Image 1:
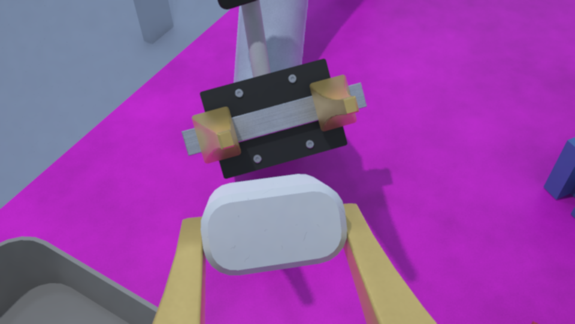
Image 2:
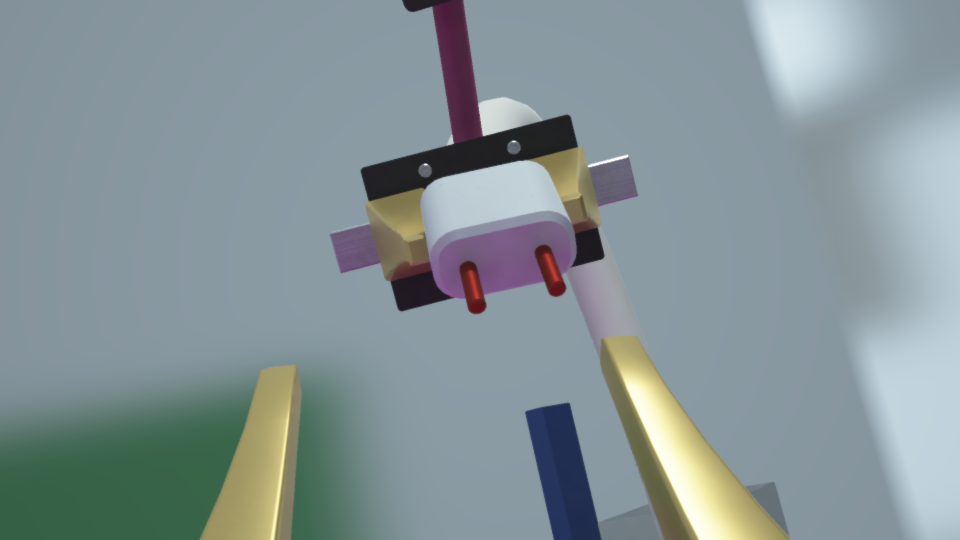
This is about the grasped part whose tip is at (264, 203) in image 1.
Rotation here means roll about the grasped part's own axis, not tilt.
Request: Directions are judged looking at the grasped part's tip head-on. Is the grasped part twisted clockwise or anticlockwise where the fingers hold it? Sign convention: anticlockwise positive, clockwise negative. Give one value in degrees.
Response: -3
